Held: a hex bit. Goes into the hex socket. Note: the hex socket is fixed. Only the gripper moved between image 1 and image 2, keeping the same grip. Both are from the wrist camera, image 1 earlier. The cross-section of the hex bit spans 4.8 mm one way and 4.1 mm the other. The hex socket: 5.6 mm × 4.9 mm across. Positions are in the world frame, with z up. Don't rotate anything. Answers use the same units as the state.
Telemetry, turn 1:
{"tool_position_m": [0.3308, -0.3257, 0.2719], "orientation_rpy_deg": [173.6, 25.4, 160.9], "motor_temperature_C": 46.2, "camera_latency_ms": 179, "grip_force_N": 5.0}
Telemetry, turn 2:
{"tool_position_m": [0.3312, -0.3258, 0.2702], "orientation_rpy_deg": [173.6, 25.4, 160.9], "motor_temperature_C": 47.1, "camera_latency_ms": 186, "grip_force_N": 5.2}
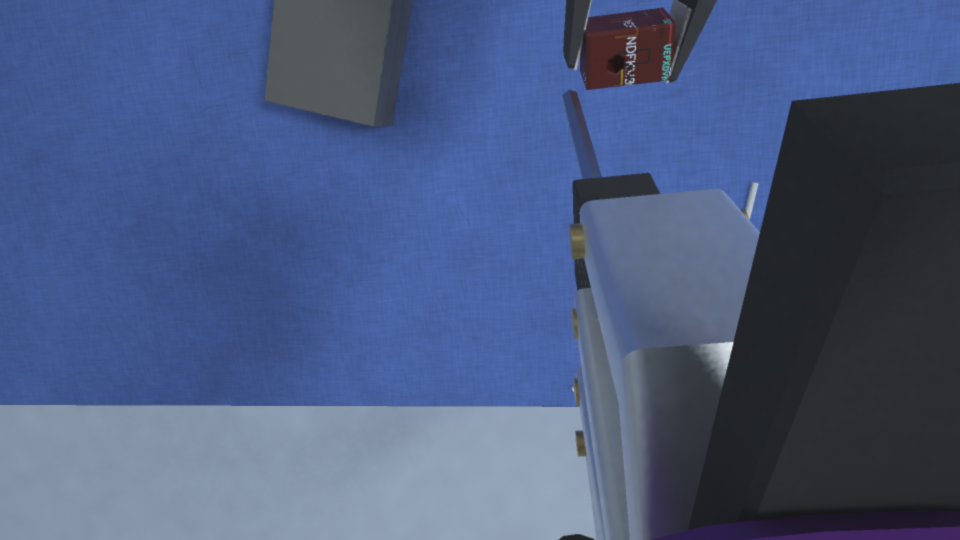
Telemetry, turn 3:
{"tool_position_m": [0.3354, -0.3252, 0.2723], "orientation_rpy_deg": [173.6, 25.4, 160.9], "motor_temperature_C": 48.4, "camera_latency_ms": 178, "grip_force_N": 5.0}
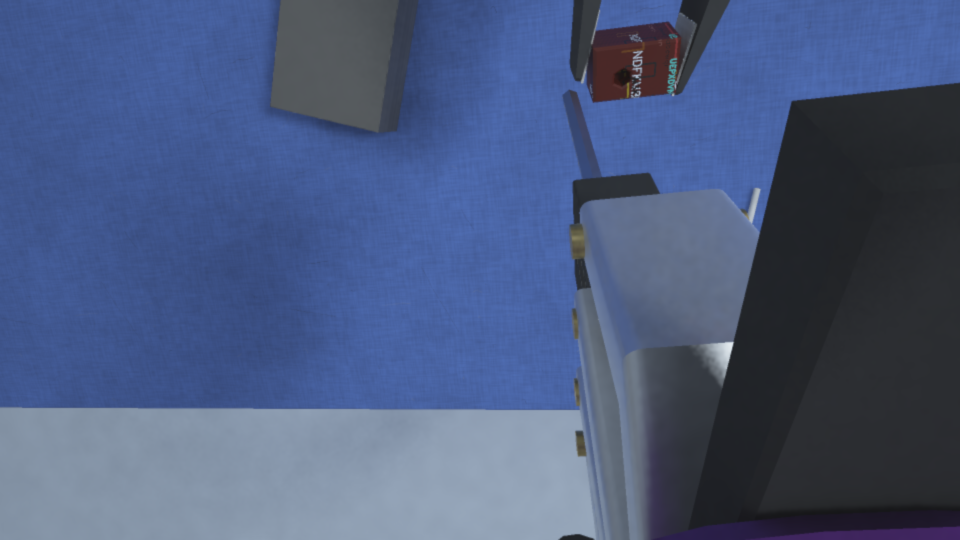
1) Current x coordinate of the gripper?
0.3354

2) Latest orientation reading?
[173.6, 25.4, 160.9]
